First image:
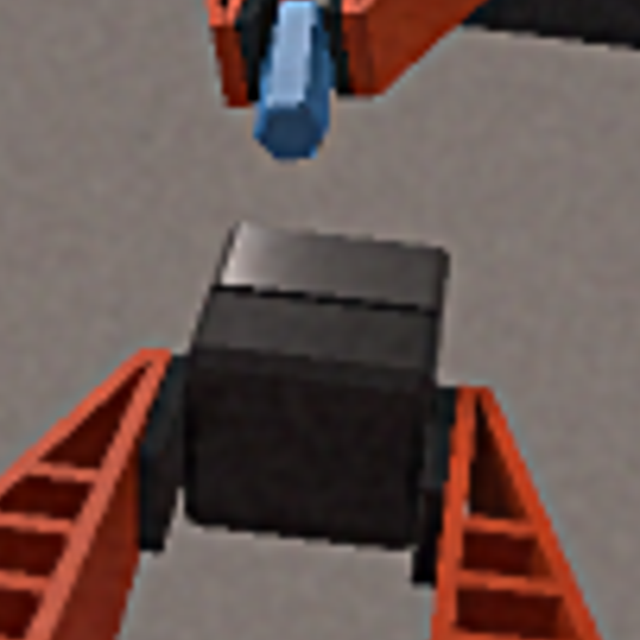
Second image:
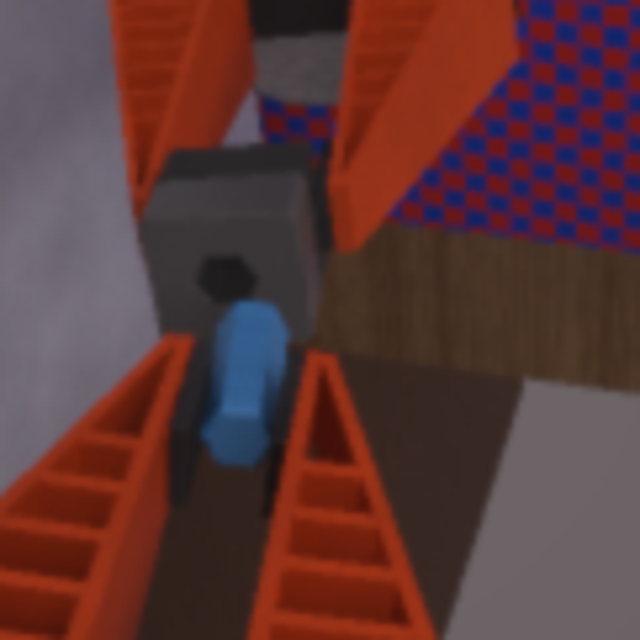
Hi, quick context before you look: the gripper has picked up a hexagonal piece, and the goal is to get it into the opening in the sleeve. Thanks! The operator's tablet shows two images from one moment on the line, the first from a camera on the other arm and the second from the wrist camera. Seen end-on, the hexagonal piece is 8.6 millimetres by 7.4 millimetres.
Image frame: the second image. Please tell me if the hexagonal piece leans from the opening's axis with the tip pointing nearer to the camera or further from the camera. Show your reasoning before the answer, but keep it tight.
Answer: If it were straight, the hexagonal piece would be seen about 34° from end-on
It's seen about 28° from end-on
Its rear end leans 34 - 28 = 6° nearer to the camera, so its tip points further from the camera
=> Further
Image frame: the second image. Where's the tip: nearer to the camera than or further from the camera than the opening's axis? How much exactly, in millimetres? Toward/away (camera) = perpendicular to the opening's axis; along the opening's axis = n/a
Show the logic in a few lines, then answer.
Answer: The second image: tip at (253, 326), opening at (226, 282)
The first image: tip at (290, 135), opening at (333, 322)
Let g be the gap along the axis, d the offset away from the second image's camera, and s the offset to the right in the second image
s ≈ 4.9 mm
In the second image it looks 4.3 mm out along the axis: 0.53 g + 0.84 d - 0.02 s = 4.3
In the first image it looks 19.4 mm out along the axis: 0.54 g - 0.74 d - 0.4 s = 19.4
Solving: g = 25.1 mm, d = -10.6 mm
=> Nearer, 10.6 mm
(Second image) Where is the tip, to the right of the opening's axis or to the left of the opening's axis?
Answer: Right
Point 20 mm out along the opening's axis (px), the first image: (355, 227)
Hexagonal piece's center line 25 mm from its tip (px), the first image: (302, 30)
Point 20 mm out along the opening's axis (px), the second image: (203, 361)
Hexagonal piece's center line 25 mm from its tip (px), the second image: (239, 432)
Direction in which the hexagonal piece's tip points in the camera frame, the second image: [0.04, -0.44, 0.90]
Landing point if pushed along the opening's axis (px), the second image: (277, 228)
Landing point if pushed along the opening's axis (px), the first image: (255, 245)
